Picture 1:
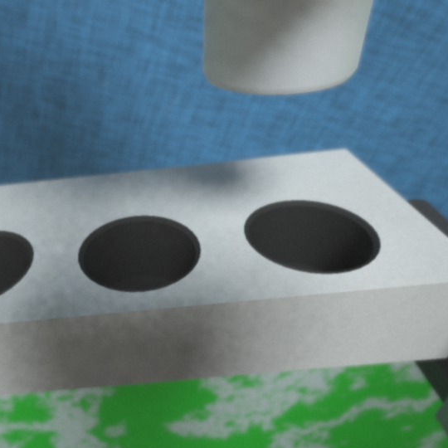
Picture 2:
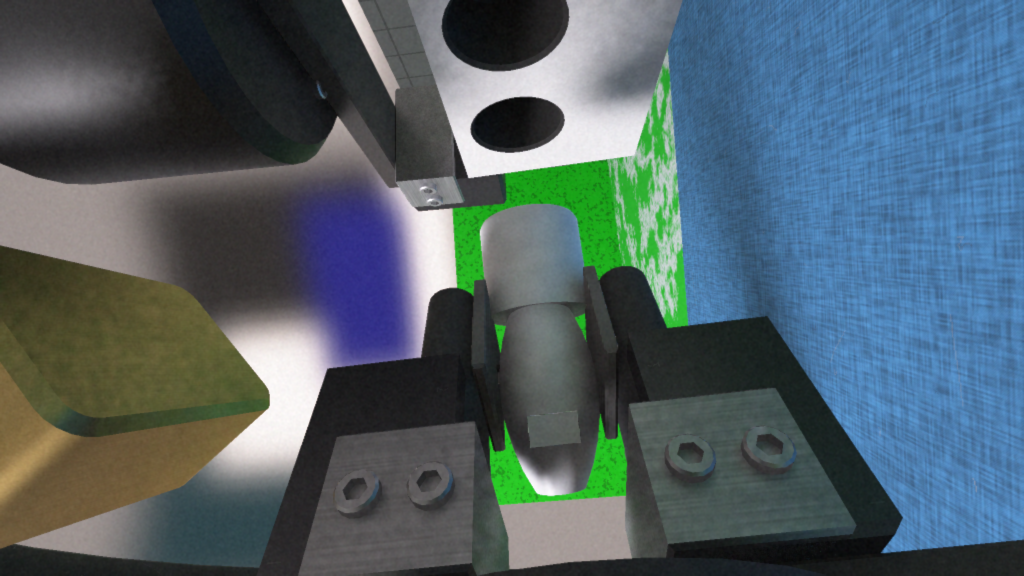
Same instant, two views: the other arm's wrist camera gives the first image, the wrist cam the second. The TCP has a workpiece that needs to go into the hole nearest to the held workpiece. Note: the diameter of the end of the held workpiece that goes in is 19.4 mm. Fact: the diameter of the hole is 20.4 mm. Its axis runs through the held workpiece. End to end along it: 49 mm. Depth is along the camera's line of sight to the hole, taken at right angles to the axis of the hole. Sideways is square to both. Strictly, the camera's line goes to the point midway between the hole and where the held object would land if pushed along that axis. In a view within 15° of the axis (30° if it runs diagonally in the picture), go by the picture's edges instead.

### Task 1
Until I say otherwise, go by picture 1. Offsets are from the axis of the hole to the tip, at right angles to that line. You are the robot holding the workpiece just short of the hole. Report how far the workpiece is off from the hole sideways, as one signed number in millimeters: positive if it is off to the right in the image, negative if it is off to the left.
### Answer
-8.5 mm
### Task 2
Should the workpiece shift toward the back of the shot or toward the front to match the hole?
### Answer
Toward the back
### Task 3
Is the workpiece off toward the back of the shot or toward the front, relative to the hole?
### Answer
Toward the front
